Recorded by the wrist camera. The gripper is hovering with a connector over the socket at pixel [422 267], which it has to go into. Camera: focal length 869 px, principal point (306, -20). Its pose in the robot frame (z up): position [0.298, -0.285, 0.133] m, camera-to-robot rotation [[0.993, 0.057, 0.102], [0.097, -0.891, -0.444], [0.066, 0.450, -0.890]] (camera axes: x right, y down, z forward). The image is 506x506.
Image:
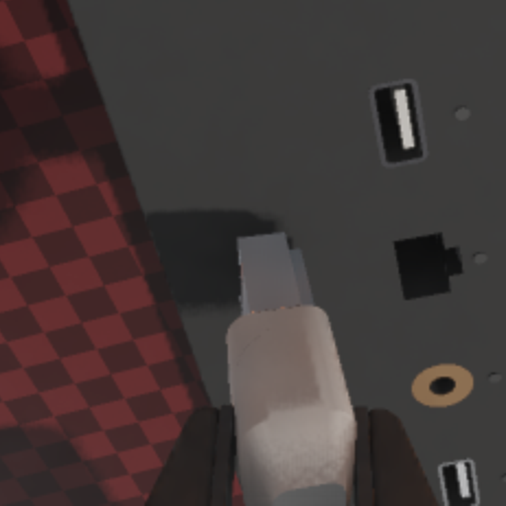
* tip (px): (261, 265)
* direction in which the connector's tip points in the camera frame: [-0.18, -0.42, 0.89]
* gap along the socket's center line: 2.8 mm
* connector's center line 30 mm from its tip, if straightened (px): (267, 466)
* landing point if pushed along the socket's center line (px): (261, 251)
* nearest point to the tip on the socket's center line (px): (426, 281)
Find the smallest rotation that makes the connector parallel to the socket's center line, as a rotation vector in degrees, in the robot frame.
[2, -7, 0]
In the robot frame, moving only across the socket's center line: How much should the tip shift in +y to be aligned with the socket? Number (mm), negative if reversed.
-2.3
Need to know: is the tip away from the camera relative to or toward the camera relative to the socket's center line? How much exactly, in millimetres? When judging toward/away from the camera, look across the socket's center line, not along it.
toward, 7.6 mm
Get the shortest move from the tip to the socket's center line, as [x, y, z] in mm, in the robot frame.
[24.2, -2.3, 0.0]
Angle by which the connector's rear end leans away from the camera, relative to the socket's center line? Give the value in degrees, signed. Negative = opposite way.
-0.4
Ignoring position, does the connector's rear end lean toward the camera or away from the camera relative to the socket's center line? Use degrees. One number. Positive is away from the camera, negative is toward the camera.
-0.4
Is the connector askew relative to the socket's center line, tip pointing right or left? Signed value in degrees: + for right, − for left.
-6.8
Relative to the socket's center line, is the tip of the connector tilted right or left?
left
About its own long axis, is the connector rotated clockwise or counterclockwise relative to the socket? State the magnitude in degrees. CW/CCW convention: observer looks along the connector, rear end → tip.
clockwise, 10.6 degrees
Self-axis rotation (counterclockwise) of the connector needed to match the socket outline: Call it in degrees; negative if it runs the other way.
10.6
